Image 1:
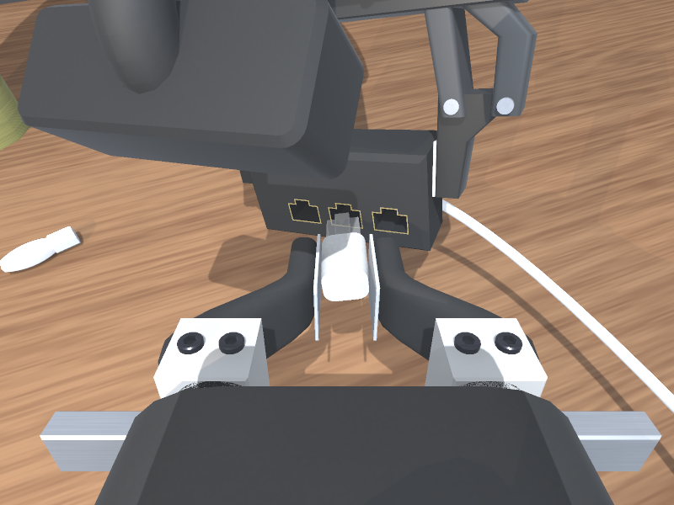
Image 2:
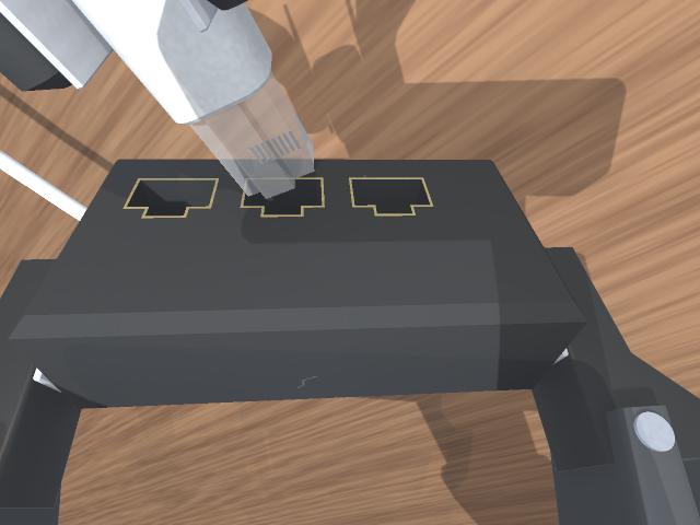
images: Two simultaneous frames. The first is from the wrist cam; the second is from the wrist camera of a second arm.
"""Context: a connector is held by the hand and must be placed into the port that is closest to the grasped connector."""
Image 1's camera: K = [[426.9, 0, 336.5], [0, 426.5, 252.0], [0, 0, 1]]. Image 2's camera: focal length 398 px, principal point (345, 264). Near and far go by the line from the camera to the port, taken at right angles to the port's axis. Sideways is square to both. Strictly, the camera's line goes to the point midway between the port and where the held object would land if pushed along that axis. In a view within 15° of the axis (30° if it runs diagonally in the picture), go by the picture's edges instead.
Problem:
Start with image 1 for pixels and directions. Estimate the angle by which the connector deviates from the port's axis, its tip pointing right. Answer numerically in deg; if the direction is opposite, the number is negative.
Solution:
-17
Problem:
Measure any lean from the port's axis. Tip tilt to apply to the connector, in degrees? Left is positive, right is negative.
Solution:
-17°
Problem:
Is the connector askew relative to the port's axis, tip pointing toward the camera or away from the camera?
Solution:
away
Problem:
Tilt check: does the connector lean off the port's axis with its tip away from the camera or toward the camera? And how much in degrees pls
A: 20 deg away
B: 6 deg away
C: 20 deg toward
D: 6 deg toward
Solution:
A
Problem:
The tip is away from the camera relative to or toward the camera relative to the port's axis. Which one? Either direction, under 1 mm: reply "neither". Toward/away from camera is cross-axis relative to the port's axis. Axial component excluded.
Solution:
away
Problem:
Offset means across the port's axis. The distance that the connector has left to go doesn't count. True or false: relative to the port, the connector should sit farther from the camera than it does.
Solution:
False
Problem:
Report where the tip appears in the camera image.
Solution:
(343, 226)
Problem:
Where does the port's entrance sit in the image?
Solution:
(345, 217)
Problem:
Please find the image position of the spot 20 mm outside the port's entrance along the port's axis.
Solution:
(322, 250)
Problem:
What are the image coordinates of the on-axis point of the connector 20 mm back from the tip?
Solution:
(344, 255)
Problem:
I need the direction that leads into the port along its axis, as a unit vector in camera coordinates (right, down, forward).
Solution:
[0.41, -0.61, 0.68]
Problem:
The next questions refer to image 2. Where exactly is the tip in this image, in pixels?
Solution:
(281, 171)
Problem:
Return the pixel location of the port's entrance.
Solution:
(283, 192)
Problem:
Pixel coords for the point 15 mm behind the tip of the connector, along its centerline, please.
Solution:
(225, 89)
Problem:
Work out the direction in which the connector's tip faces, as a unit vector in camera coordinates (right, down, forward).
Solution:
[0.38, 0.55, 0.74]
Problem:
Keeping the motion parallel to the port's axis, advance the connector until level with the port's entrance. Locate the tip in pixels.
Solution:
(283, 185)
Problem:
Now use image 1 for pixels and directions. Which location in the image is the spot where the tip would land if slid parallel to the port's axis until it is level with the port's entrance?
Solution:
(346, 221)
